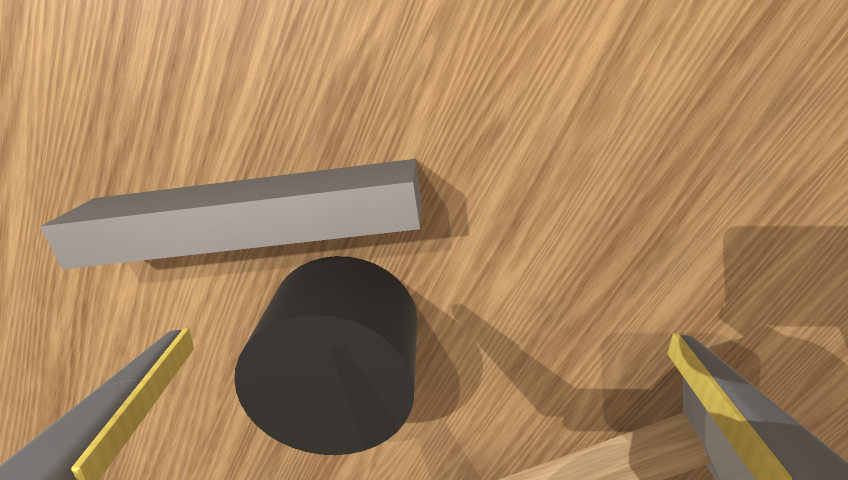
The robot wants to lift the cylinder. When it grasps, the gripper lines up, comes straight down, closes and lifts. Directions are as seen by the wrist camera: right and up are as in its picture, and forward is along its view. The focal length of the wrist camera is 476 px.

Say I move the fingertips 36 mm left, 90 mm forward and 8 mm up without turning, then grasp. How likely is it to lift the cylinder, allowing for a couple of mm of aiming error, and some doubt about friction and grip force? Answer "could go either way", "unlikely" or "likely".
unlikely
